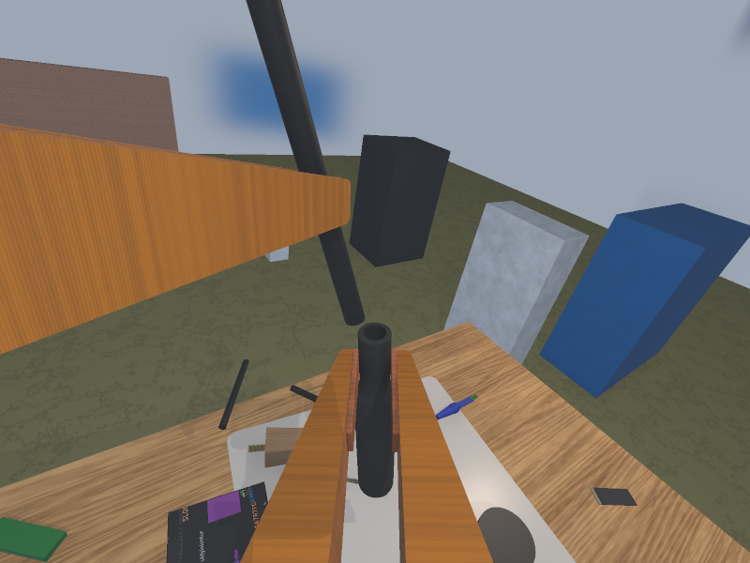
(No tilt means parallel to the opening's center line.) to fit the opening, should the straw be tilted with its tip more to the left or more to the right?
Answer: left
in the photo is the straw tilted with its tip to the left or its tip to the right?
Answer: right
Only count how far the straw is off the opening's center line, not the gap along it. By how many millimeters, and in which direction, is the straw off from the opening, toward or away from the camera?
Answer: 4.1 mm toward the camera
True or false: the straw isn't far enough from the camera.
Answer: True
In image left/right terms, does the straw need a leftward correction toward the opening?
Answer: No
